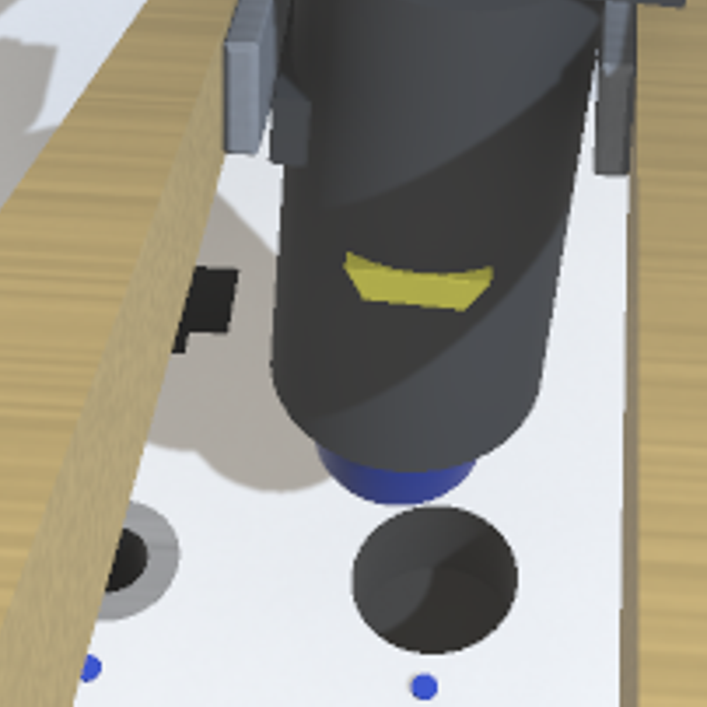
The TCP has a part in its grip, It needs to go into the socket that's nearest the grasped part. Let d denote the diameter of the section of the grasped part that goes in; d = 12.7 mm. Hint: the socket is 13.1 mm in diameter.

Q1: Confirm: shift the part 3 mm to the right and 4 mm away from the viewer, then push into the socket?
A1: No. That move goes the wrong way. Tilt the part's rear end 5° to the left and 4° toward the viewer, pivoting on its tip. Move the part 3 mm to the right and 4 mm toward the viewer. Then push it straight in.
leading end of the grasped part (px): (397, 440)
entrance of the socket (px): (434, 578)
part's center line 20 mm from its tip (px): (418, 262)
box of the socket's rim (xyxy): [351, 505, 517, 654]
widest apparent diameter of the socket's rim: 167 px
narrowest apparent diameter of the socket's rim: 148 px
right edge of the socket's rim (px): (518, 576)
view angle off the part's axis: 38°
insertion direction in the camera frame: [-0.06, 0.74, 0.67]
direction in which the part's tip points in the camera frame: [-0.13, 0.79, 0.61]
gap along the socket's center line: 13 mm
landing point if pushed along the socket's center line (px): (398, 534)
